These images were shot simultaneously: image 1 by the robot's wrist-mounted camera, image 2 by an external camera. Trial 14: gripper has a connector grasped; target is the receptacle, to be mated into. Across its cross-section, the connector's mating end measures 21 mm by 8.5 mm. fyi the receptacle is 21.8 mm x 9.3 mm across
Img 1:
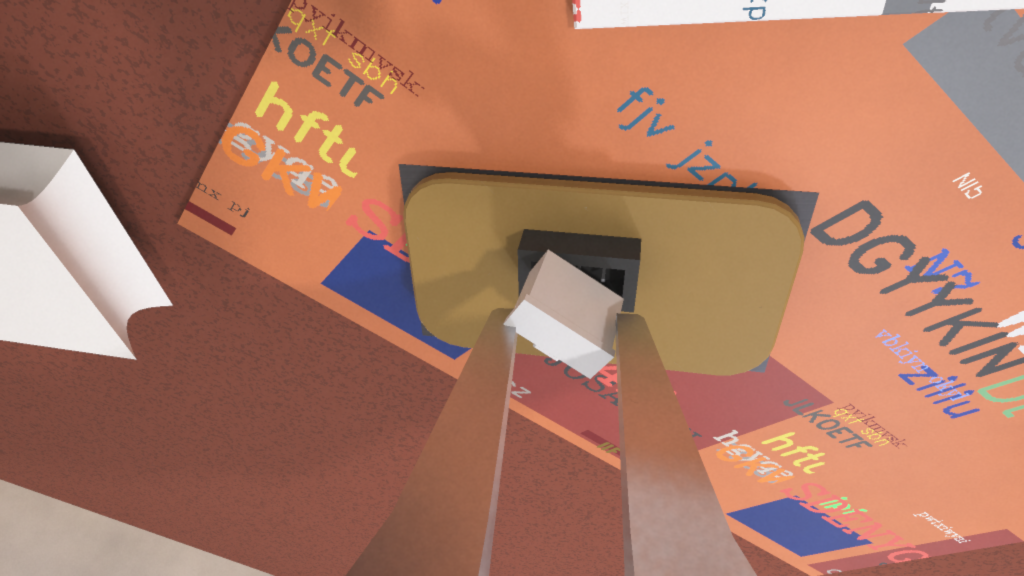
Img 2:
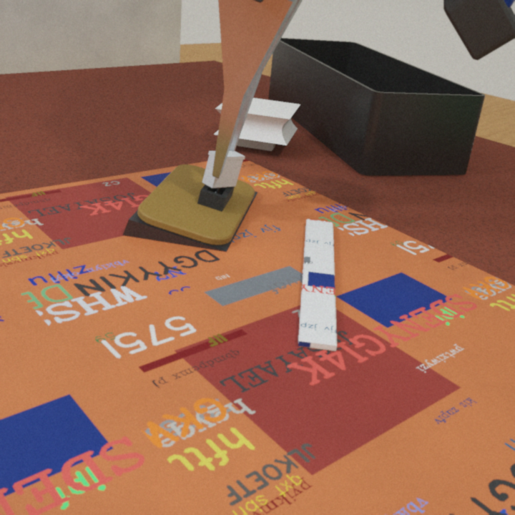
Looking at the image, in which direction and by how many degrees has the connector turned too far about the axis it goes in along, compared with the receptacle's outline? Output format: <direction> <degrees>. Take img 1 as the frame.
clockwise 31
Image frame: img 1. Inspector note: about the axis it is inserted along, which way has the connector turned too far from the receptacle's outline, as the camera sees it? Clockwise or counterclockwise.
clockwise
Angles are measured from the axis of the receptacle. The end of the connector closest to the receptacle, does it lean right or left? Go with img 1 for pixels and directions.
It leans right.
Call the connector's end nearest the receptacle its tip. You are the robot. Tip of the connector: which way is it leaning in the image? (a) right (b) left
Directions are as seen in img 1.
a
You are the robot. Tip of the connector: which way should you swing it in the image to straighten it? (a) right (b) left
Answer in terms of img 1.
b
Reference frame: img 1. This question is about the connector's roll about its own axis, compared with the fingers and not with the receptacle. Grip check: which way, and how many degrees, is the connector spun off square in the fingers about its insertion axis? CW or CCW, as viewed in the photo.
CW 31°
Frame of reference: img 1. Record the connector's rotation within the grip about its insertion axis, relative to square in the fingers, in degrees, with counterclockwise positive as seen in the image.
-31°
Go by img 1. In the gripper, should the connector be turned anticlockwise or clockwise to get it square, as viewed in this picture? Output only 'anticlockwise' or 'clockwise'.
anticlockwise
